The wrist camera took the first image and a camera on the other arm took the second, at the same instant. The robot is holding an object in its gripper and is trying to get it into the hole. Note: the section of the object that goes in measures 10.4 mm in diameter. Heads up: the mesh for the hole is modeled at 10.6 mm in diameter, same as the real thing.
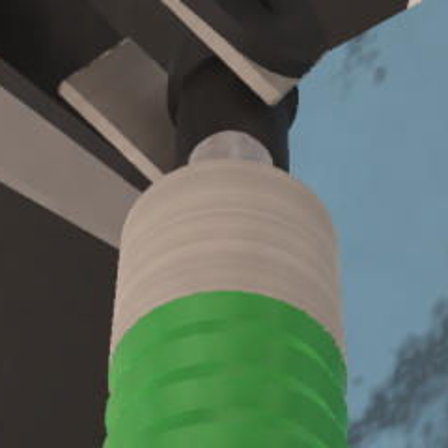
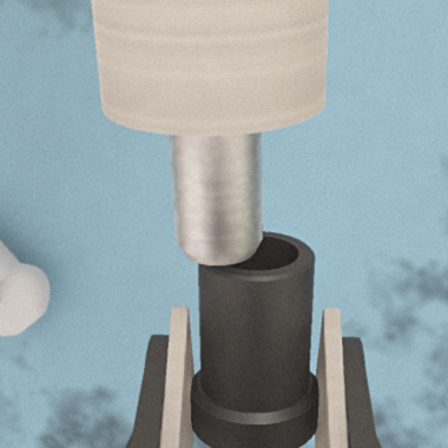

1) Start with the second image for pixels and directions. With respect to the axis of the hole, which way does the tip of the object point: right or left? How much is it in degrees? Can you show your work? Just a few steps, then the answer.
Tip at (219,249)
20 mm back along its center line: (213,82)
If it were straight, that would be at (217,81)
The difference has a component of 4.1 px left
At about 9.18 px/mm, that's 4.1 / 9.18 = 0.4 mm
Its rear end leans asin(0.4 / 20) = 1° that way, so its tip points right
=> Right, 1 deg
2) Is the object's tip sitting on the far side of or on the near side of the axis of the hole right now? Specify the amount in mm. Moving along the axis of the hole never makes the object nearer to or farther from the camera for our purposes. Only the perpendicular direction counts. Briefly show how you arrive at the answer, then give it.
The second image: tip at (219,249), hole at (256,252)
The first image: tip at (230,162), hole at (231,191)
Let g be the gap along the axis, d the offset away from the second image's camera, and s the offset to the right in the second image
s ≈ -4.5 mm
In the second image it looks 0.3 mm out along the axis: 0.91 g + 0.41 d + 0.01 s = 0.3
In the first image it looks -0.1 mm across the axis (right is positive): 0.83 d - 0.56 s = -0.1
Solving: g = 1.8 mm, d = -3.2 mm
=> Near side, 3.2 mm
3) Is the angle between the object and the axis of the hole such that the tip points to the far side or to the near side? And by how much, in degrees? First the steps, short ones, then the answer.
Tip at (219,249)
20 mm back along its center line: (213,82)
If it were straight, that would be at (217,81)
The difference has a component of 0.6 px to the near side
At about 2.16 px/mm, that's 0.6 / 2.16 = 0.3 mm
Its rear end leans asin(0.3 / 20) = 1° that way, so its tip points to the far side
=> Far side, 1 deg
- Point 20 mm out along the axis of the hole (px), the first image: (229,297)
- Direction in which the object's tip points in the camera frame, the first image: [0.00, -0.76, 0.65]
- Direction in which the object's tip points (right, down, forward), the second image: [0.02, 0.87, 0.49]
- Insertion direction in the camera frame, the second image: [-0.01, 0.88, 0.48]
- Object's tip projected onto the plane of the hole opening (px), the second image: (219,263)
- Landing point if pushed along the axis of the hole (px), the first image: (230,153)
